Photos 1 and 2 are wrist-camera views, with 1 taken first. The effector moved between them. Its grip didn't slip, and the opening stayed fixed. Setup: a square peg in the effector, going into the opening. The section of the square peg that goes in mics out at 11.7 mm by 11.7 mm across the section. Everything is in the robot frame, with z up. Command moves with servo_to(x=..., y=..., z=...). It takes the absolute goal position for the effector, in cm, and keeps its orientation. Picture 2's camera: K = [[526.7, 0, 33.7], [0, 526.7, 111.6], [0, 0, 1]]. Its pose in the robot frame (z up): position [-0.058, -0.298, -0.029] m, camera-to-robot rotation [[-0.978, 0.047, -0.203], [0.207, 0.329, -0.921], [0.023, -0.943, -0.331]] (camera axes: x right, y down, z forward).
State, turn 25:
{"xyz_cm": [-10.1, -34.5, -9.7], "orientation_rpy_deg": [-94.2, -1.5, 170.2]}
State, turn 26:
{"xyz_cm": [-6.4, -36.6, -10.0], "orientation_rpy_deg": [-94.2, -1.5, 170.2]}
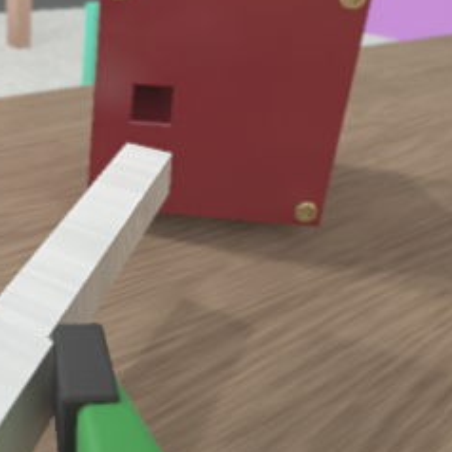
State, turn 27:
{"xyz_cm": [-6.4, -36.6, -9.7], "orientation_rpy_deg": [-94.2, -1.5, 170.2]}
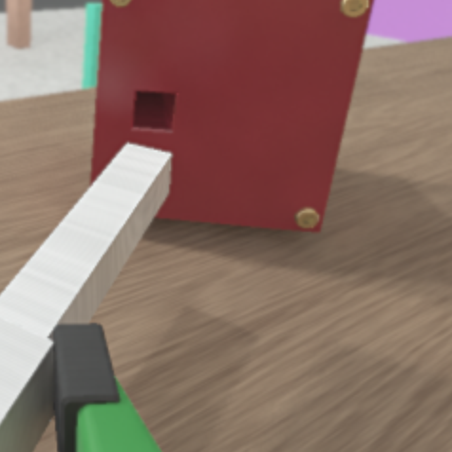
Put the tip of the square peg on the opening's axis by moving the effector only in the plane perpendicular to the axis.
servo_to(x=-6.7, y=-36.5, z=-9.3)
